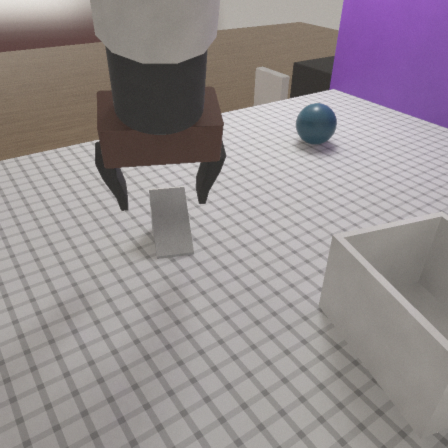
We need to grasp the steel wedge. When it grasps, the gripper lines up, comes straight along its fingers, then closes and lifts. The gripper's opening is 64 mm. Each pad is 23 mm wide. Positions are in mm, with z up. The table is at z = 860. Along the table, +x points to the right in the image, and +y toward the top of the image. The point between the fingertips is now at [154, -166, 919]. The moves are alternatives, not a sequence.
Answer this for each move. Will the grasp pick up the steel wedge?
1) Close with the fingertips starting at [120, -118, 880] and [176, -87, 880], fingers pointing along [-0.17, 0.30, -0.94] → No.
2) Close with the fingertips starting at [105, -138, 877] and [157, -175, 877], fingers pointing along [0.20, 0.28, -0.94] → No.
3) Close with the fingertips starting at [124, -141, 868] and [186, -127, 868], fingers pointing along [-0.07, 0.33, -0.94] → Yes.
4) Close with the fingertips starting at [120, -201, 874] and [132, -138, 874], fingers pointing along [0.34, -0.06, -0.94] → No.
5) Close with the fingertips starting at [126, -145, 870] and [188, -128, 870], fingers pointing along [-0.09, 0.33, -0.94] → Yes.
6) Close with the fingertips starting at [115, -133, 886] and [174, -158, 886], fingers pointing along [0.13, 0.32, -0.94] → No.
